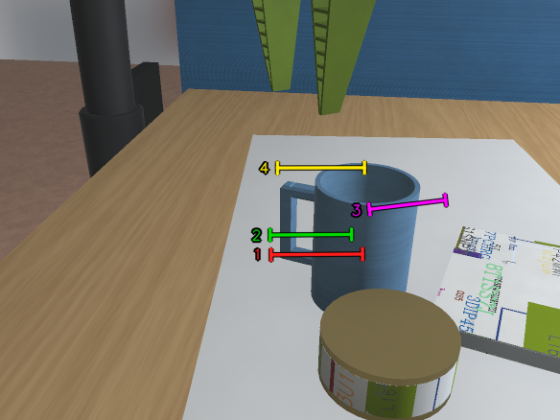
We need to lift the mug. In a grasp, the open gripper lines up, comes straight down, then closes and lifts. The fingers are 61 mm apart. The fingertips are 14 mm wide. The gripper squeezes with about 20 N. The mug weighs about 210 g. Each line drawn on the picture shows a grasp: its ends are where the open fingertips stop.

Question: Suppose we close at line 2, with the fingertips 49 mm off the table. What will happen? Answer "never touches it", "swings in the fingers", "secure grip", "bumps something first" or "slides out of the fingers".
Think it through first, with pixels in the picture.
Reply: Open fingertips: (270, 234) and (351, 234)
Way in: clear.
The fingers overlap it by 46 mm from their tips.
Width at the pads: 6 mm
Once gripped, the pads press on it about 10° from head-on.
Weight: about 210 g
Center of mass: (353, 246), 28 mm horizontally from the middle of where it's gripped
The pads can hold that.
Answer: secure grip
